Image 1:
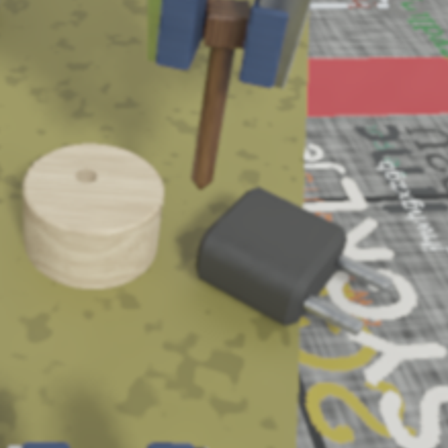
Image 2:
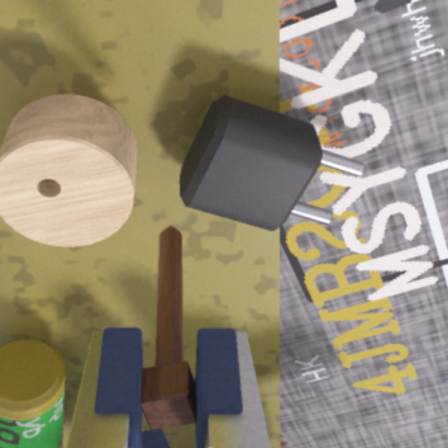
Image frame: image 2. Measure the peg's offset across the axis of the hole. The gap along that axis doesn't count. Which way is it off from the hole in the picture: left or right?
Right
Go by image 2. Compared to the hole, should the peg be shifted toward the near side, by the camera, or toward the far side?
Toward the near side, 0.6 mm.
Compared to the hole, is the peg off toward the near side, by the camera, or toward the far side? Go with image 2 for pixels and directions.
Toward the far side, 0.6 mm.
